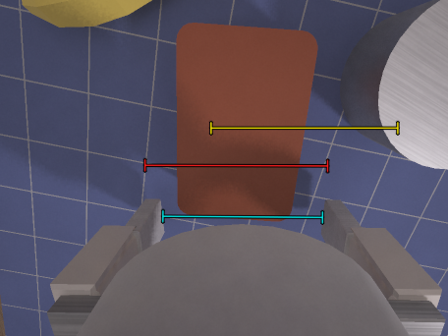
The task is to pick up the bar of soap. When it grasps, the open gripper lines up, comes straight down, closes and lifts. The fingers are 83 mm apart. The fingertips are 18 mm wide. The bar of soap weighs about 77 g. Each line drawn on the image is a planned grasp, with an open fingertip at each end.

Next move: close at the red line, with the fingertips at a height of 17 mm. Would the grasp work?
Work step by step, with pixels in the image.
Open fingertips: (145, 165) and (327, 165)
Way in: clear.
The fingers overlap it by 6 mm from their tips.
Width at the pads: 52 mm
Once gripped, the pads press on it about 5° from head-on.
Weight: about 77 g
Center of mass: (240, 127), 16 mm horizontally from the middle of where it's gripped
The pads can hold that.
Answer: Yes
